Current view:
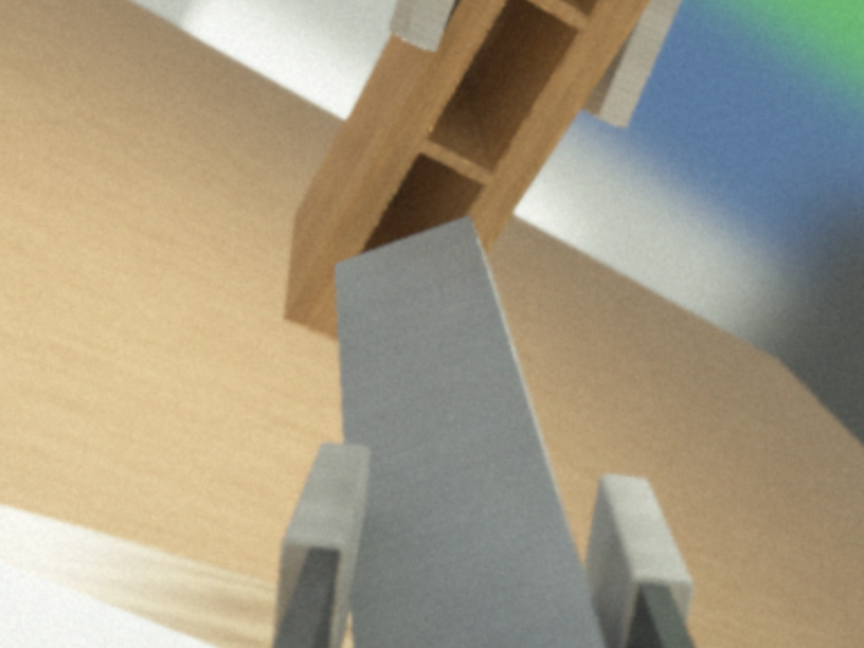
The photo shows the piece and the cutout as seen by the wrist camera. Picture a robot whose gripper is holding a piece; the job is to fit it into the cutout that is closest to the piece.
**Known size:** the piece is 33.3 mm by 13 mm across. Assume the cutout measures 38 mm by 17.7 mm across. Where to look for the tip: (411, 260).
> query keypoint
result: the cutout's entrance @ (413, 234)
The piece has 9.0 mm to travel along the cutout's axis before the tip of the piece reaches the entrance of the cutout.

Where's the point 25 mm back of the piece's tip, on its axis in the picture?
(421, 316)
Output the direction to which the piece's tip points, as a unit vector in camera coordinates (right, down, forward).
[-0.16, -0.55, 0.82]
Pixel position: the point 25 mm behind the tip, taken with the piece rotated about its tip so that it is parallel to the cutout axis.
(418, 315)
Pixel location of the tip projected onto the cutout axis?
(415, 251)
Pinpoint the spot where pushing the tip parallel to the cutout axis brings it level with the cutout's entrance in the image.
(409, 243)
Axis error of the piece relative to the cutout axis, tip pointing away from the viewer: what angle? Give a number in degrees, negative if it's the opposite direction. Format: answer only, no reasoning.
-1
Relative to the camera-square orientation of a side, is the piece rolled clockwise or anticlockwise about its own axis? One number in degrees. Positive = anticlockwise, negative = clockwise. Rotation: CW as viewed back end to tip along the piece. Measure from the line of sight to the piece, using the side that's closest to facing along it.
11
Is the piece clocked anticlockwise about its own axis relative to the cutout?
No
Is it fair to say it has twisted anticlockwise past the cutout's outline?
No
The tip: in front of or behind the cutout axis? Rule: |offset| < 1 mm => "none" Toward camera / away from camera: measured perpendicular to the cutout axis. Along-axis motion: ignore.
Behind
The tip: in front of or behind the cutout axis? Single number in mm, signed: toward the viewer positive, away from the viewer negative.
-2.2
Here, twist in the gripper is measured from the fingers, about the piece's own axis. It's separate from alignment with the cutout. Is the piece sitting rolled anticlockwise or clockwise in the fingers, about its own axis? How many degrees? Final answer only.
25° anticlockwise
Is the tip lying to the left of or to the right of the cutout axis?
Left
